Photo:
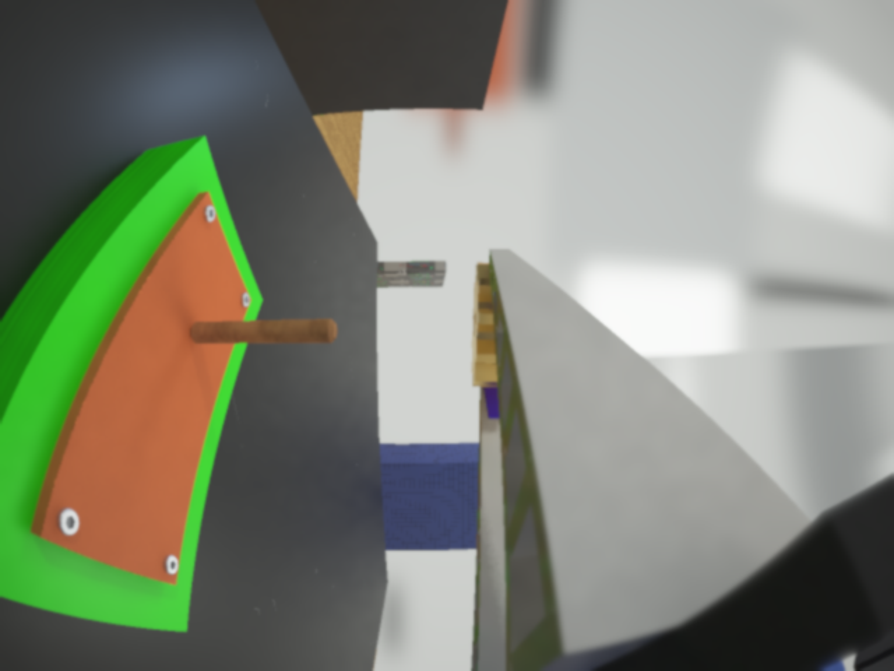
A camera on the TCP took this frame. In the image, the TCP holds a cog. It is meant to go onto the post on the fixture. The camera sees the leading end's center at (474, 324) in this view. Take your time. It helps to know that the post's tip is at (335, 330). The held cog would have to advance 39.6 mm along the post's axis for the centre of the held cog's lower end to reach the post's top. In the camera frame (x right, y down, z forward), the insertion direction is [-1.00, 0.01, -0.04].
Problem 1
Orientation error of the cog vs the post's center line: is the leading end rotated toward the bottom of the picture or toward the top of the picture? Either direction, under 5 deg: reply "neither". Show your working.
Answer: Leading end at (474, 324)
10 mm back along its center line: (506, 325)
If it were straight, that would be at (506, 324)
The difference has a component of 1.3 px toward the bottom of the picture
At about 3.23 px/mm, that's 1.3 / 3.23 = 0.4 mm
Its rear end leans asin(0.4 / 10) = 2° that way, so its leading end points toward the top of the picture
=> neither
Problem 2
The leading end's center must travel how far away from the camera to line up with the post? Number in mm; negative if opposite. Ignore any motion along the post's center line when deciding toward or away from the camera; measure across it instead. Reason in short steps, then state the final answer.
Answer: Leading end at (474, 324), post at (335, 330)
Gap along the axis ≈ 39.6 mm
Pushed straight on, it lands at (346, 325)
Its miss has a component of 11.4 px further from the camera
Scale that way ≈ 0.76 px/mm
Offset = 11.4 / 0.76 = 15.0 mm
=> -15.0
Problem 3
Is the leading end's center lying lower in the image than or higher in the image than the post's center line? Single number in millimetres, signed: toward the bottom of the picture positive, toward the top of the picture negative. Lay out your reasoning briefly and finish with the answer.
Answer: Leading end at (474, 324), post at (335, 330)
Gap along the axis ≈ 39.6 mm
Pushed straight on, it lands at (346, 325)
Its miss has a component of 4.7 px toward the top of the picture
Scale that way ≈ 3.44 px/mm
Offset = 4.7 / 3.44 = 1.4 mm
=> -1.4
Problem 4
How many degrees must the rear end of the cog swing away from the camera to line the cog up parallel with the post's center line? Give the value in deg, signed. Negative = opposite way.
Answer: 4
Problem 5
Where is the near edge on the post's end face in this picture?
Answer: (333, 330)
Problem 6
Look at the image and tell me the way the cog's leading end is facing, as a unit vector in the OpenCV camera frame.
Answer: [-1.00, -0.03, 0.02]
